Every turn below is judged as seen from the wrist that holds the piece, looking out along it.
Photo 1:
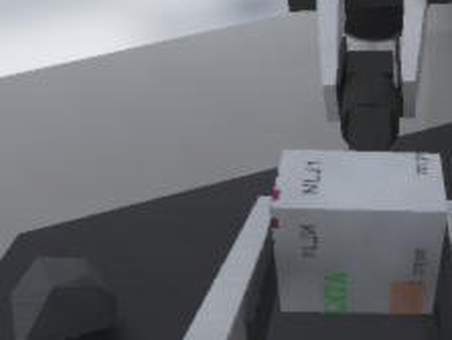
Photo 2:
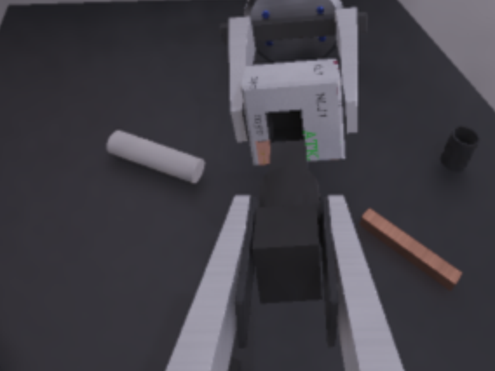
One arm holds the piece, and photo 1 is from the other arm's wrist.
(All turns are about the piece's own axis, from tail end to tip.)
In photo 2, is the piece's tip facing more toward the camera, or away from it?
Away

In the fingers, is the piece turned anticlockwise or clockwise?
Anticlockwise
